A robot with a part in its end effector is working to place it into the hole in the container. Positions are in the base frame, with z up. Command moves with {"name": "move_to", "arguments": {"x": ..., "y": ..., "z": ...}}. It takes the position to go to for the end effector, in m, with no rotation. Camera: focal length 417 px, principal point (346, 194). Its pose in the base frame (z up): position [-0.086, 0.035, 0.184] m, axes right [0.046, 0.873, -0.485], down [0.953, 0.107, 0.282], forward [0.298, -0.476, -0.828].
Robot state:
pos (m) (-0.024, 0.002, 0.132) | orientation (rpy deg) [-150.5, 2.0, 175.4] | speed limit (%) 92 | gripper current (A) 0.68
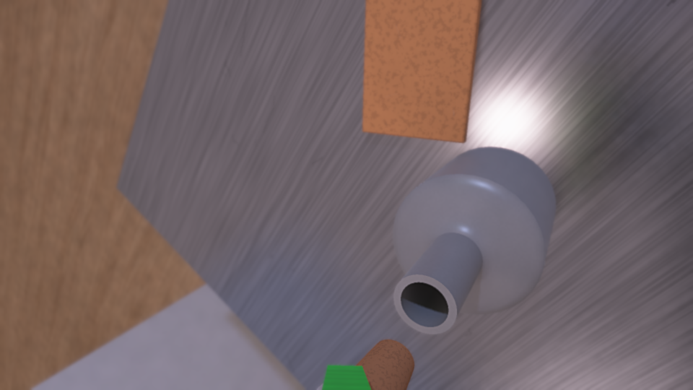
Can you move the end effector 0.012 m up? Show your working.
Now at (-0.024, 0.002, 0.132)
Move by (0.000, 0.000, 0.012)
x: -0.024 + 0.000 = -0.024
y: 0.002 + 0.000 = 0.002
z: 0.132 + 0.012 = 0.144
Final answer: {"name": "move_to", "arguments": {"x": -0.024, "y": 0.002, "z": 0.144}}

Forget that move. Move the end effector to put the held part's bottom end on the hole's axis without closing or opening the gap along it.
{"name": "move_to", "arguments": {"x": -0.026, "y": 0.002, "z": 0.132}}

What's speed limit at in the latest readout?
92%
